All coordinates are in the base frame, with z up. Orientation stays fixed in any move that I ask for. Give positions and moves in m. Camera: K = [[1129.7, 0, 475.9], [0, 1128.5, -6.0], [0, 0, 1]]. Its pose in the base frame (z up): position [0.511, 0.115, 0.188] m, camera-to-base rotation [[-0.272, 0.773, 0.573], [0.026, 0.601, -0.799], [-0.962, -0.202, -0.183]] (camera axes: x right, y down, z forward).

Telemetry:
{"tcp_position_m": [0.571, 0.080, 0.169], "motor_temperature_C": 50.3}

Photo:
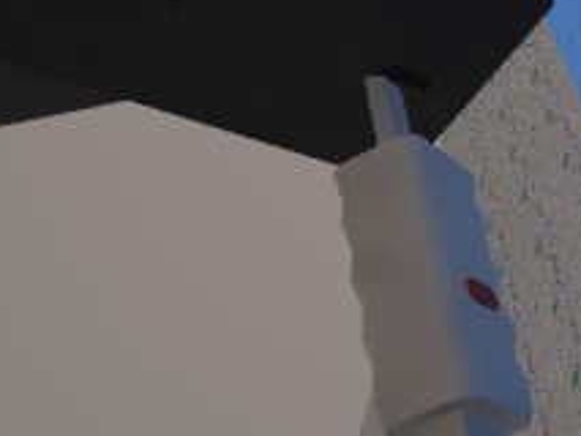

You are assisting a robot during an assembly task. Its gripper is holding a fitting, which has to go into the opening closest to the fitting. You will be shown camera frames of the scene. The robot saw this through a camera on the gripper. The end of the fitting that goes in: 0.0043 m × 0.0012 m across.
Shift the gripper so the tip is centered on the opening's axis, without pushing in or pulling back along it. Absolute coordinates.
[0.572, 0.080, 0.167]
